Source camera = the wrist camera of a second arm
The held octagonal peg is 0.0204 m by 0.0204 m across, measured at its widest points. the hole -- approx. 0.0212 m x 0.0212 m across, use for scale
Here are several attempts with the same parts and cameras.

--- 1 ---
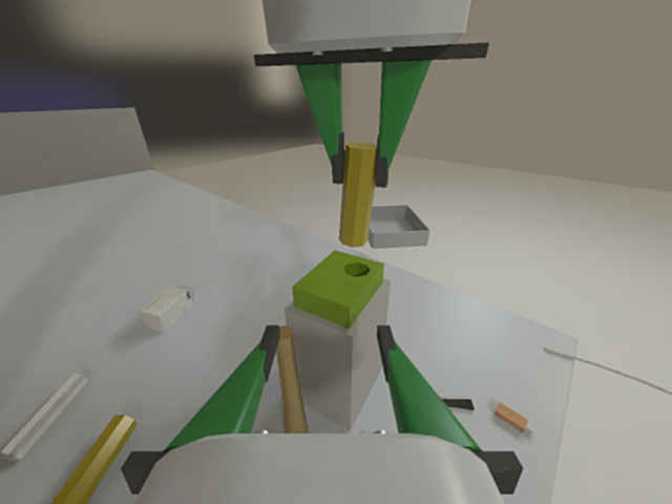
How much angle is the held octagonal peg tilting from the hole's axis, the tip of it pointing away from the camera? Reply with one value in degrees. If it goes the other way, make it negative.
2

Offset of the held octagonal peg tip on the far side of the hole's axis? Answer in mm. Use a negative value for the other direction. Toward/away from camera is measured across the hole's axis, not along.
-4.7

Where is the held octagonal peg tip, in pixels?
[353, 240]

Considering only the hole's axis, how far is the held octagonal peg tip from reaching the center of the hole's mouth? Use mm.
29.4 mm

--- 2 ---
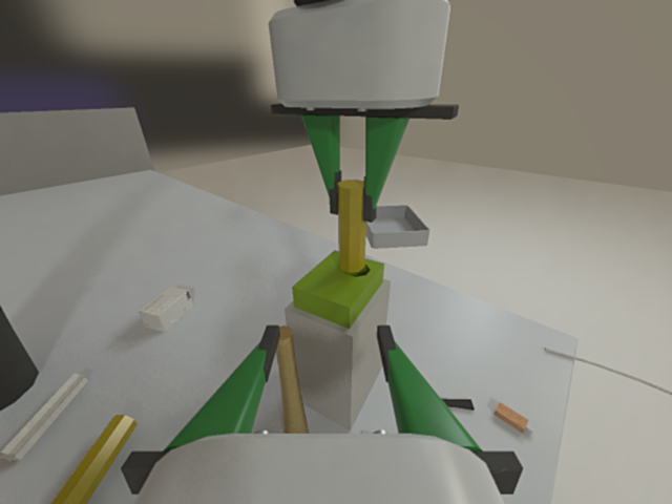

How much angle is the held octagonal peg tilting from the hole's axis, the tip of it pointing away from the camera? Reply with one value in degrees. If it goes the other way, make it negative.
2

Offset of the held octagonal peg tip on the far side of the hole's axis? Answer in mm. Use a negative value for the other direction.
2.3

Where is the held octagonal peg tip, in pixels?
[351, 265]

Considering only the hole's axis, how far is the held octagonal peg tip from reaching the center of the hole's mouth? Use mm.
2.5 mm

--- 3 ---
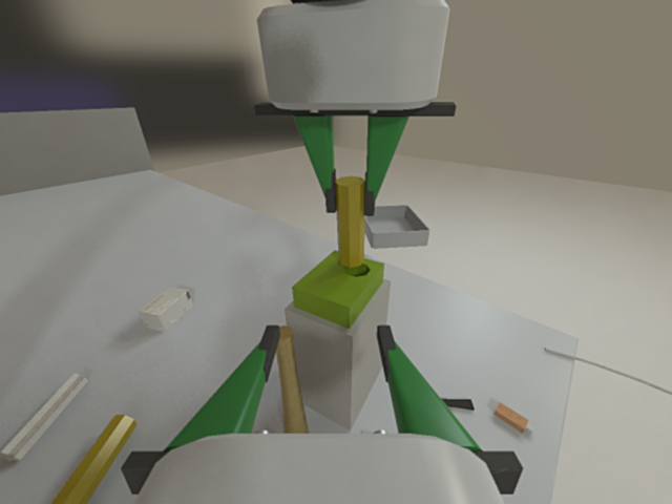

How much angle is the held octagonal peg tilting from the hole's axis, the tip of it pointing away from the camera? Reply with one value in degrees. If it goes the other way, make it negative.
4

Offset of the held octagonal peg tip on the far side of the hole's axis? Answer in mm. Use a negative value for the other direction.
9.2

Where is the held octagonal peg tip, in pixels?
[351, 259]

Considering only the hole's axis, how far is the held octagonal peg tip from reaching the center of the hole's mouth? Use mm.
3.5 mm

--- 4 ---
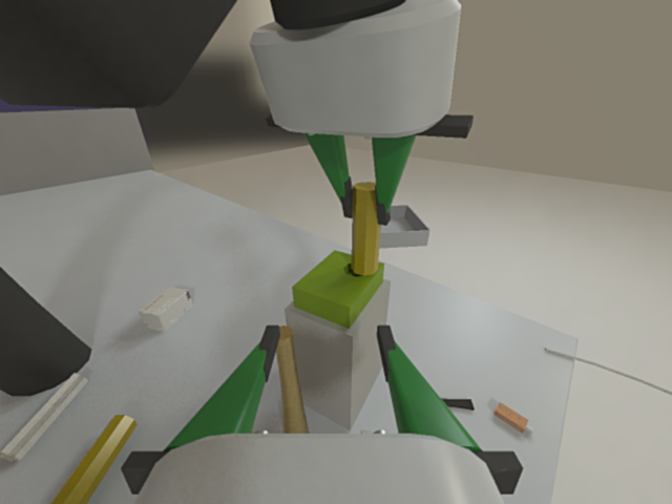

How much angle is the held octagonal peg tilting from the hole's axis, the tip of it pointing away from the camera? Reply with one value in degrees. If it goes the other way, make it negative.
0

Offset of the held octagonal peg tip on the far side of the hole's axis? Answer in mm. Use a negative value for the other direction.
0.8

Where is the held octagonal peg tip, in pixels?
[364, 268]

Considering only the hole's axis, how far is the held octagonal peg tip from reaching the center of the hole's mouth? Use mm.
0.8 mm

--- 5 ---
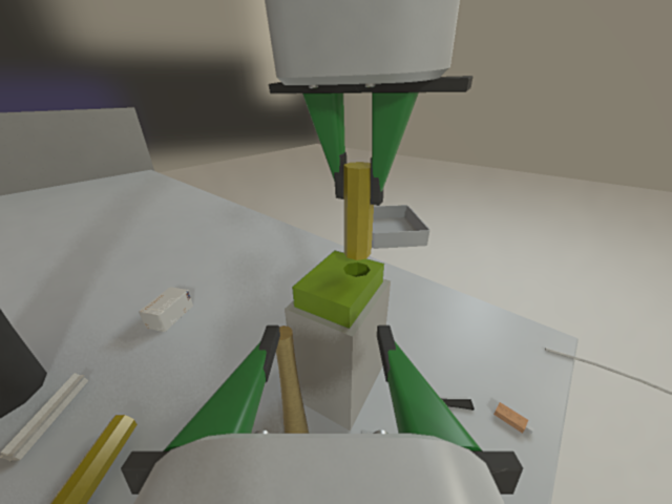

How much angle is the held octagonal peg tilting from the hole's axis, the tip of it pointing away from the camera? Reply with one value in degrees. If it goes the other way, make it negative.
0

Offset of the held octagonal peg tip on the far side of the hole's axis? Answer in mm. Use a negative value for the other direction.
0.0

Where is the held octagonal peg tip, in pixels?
[357, 253]

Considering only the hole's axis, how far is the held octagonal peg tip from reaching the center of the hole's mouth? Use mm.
15.4 mm

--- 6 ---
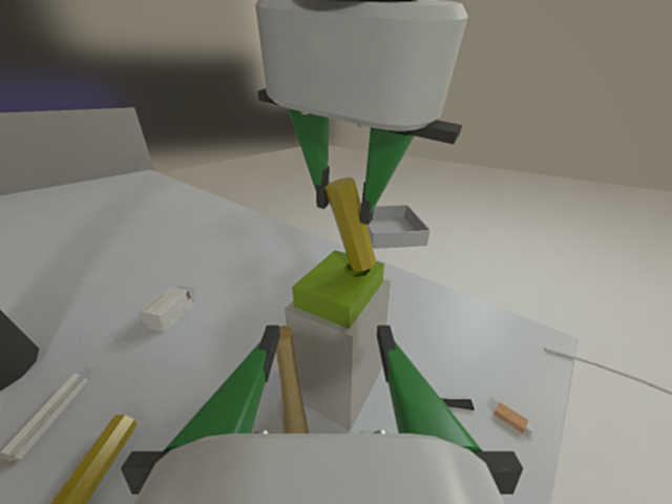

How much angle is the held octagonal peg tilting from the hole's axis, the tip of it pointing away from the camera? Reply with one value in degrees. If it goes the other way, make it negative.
2

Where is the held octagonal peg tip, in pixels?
[362, 263]

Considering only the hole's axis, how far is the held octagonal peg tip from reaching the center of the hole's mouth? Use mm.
5.9 mm

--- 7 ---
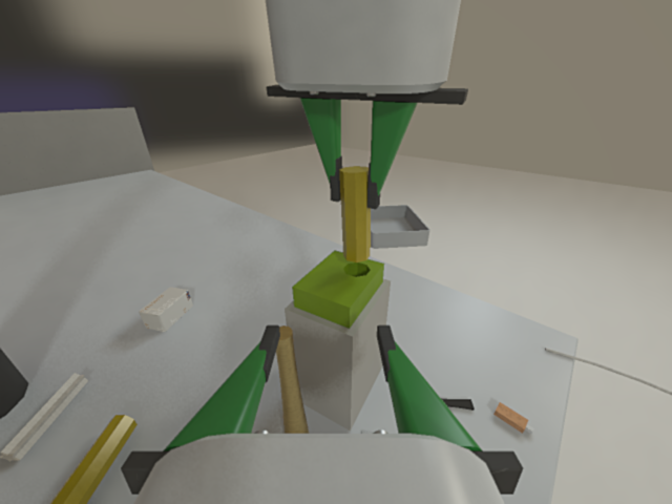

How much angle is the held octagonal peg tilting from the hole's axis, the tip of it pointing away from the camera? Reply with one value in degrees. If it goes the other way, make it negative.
-1

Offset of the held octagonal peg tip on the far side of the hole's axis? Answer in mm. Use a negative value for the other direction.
2.0

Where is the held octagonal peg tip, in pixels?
[356, 255]

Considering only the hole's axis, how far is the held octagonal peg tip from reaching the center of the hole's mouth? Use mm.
11.9 mm
